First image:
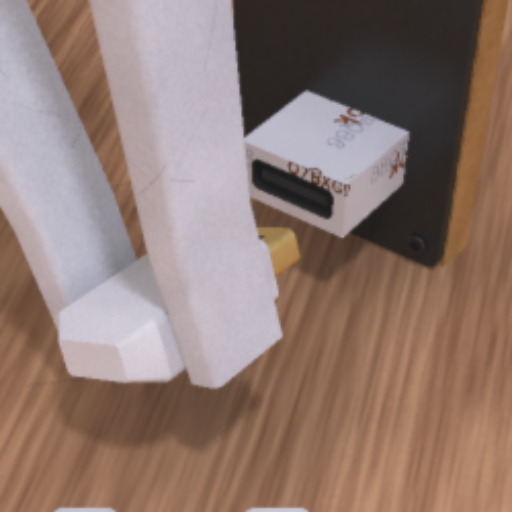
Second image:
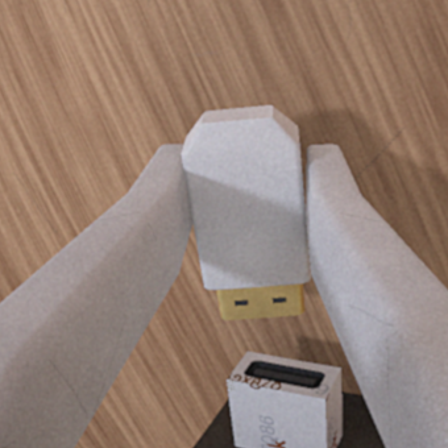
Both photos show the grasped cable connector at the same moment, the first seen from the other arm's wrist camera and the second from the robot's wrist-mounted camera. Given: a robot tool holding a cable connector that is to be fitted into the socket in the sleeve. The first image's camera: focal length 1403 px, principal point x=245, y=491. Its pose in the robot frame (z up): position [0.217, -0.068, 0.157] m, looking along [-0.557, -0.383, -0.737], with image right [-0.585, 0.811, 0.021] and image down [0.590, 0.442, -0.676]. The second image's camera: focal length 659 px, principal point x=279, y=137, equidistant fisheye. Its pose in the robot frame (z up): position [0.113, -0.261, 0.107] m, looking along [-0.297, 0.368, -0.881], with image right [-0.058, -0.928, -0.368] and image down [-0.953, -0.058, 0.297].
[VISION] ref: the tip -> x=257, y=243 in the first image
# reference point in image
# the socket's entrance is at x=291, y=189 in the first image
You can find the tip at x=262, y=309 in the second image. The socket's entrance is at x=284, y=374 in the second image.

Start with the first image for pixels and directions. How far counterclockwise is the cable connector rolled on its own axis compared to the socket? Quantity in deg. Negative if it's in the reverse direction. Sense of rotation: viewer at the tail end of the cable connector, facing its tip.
+22

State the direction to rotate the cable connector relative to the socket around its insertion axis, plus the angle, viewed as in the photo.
clockwise, 22°

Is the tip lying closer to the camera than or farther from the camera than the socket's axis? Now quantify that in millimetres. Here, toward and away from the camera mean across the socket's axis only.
Closer, 2.6 mm

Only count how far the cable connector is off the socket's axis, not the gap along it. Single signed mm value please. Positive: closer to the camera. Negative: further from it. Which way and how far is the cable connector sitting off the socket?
2.6

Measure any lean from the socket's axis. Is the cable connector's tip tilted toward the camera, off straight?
No.

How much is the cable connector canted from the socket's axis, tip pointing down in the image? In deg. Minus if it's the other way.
+3

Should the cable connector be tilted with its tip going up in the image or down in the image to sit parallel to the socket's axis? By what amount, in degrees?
Up, 3°
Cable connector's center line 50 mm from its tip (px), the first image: x=101, y=354
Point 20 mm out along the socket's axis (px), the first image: x=237, y=234
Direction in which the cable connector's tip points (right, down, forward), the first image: [0.58, -0.52, 0.62]
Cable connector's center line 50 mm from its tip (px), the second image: x=239, y=124
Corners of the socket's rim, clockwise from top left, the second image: x=253, y=358, x=327, y=372, x=317, y=390, x=241, y=375
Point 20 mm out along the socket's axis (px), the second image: x=279, y=311
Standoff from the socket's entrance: 19.5 mm
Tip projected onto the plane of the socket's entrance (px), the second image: x=268, y=370
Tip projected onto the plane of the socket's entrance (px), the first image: x=309, y=198
